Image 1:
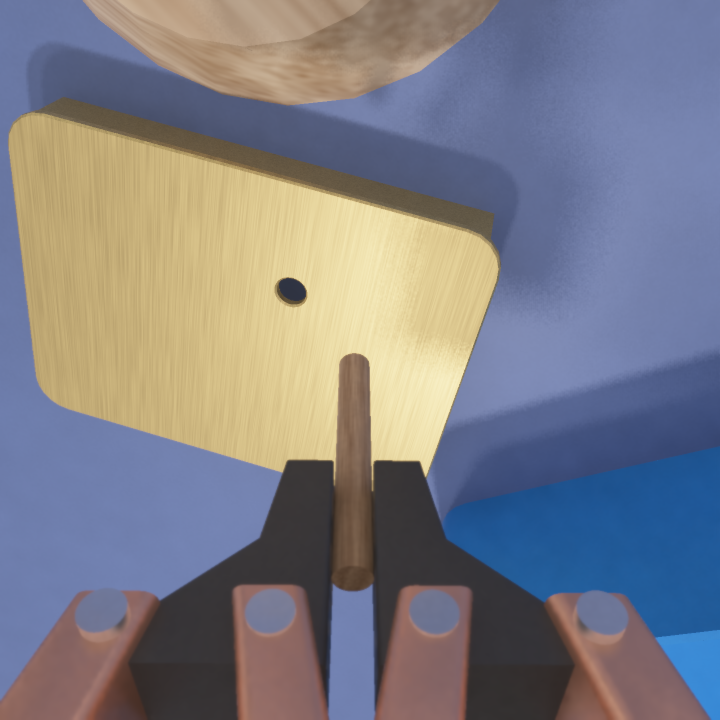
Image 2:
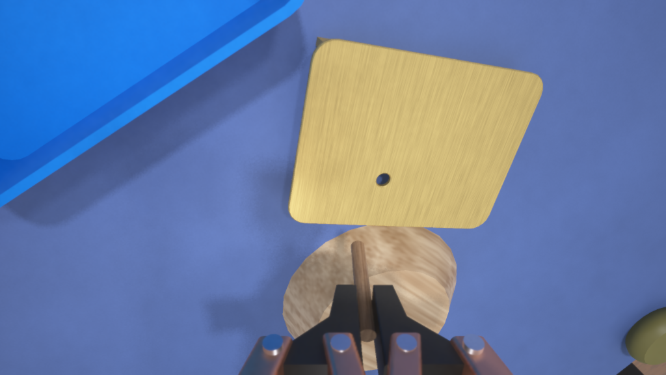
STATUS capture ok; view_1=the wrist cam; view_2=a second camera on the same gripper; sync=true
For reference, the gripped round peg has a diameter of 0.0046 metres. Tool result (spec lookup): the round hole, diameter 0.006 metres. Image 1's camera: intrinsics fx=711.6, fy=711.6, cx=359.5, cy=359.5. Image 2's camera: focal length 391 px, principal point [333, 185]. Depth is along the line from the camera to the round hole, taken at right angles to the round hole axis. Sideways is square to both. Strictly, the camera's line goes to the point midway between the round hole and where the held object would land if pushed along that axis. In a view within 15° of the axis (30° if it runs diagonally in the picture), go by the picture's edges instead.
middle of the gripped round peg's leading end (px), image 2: [357, 246]
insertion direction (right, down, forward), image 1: [0.21, -0.57, 0.79]
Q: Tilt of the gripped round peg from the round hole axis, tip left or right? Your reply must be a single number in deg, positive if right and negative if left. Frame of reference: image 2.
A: 10.0
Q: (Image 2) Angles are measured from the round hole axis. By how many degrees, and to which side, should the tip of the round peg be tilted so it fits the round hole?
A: 10.0° to the left
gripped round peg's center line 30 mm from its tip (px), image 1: [353, 522]
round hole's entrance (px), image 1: [290, 292]
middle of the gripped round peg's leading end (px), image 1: [354, 365]
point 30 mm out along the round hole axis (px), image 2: [412, 221]
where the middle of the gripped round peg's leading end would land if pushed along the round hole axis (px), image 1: [389, 270]
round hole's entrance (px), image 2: [383, 180]
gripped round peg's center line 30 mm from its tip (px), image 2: [364, 312]
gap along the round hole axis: 30.1 mm
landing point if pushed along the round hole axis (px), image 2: [337, 200]
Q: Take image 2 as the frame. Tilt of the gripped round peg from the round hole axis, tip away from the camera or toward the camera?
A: away
